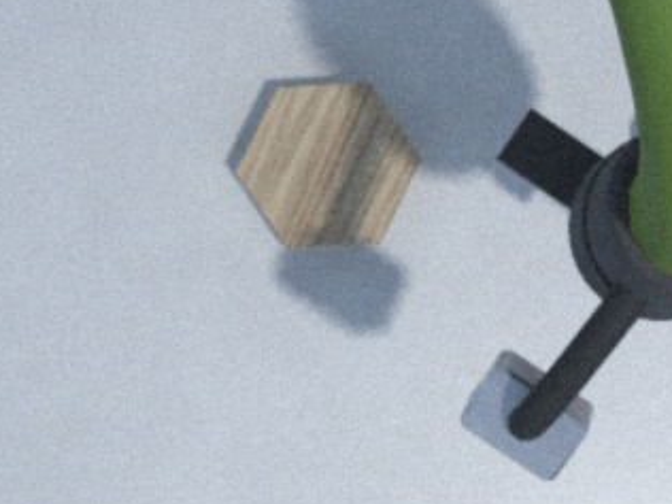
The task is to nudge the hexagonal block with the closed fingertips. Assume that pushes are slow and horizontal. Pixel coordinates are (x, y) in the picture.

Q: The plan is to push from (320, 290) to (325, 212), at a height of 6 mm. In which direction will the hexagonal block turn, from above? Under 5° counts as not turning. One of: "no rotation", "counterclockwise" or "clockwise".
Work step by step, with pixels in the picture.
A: In the picture, it goes mostly up.
The center of mass is at (328, 166).
The push's line passes through the center of mass.
Pushing up, through the center of mass, slides it with almost no turn.
Answer: no rotation
